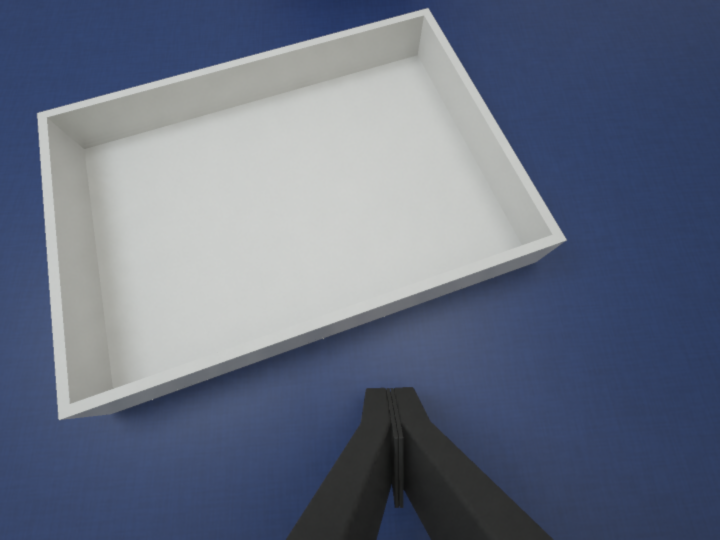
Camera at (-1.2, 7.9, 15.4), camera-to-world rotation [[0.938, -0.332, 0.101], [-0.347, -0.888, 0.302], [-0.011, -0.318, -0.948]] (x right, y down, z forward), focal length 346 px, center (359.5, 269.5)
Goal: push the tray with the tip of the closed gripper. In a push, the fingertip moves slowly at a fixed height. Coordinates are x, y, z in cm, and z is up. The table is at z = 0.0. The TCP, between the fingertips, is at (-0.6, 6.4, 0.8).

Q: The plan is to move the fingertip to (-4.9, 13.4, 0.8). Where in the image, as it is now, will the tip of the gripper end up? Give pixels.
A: (240, 291)

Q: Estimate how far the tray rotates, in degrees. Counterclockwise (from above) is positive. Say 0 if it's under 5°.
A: -20
